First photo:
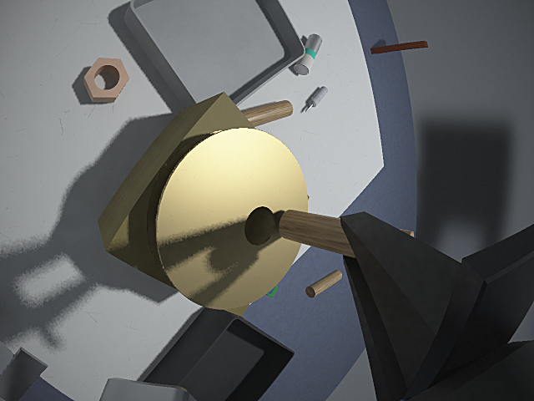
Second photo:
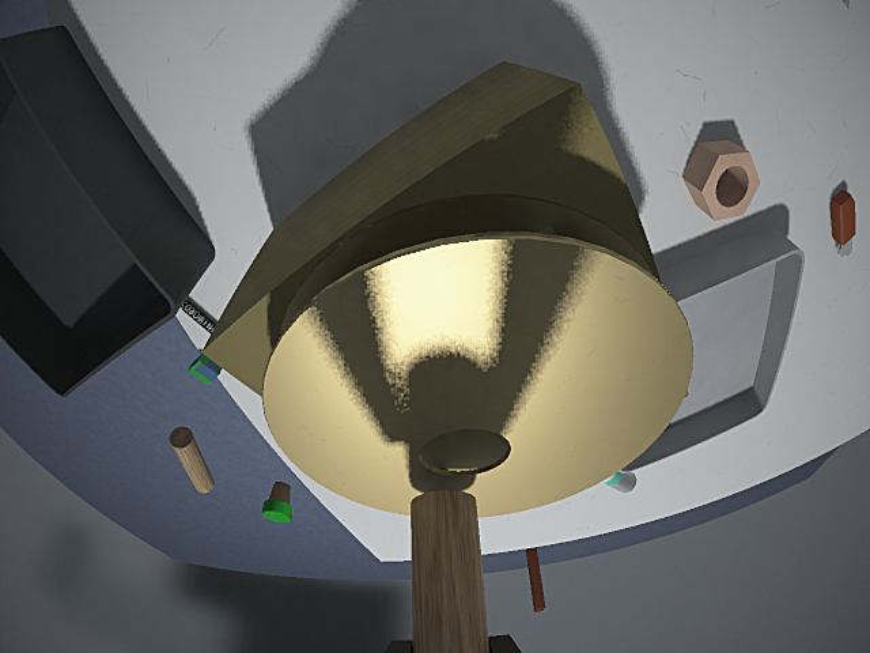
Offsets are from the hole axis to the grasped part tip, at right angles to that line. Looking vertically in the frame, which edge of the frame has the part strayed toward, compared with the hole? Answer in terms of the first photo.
The top edge
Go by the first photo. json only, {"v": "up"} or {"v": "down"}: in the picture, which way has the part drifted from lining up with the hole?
{"v": "up"}
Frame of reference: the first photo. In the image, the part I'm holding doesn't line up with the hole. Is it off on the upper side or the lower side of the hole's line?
upper
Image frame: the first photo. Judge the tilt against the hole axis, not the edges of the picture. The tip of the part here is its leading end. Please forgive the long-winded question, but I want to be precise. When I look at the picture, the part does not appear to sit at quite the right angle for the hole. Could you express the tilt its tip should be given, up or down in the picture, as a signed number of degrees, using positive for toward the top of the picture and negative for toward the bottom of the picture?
+2°
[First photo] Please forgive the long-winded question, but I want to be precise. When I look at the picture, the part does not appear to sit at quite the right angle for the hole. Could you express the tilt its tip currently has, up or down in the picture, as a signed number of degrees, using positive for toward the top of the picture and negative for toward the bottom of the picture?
-2°
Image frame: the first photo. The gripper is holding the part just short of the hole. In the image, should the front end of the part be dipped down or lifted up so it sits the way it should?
up
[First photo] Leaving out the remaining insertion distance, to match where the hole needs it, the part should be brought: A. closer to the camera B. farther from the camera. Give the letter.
A
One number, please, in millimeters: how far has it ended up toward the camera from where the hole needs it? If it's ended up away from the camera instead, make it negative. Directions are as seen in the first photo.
-19.3 mm
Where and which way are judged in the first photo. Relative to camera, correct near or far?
Near
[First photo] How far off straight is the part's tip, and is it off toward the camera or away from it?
2°, toward the camera
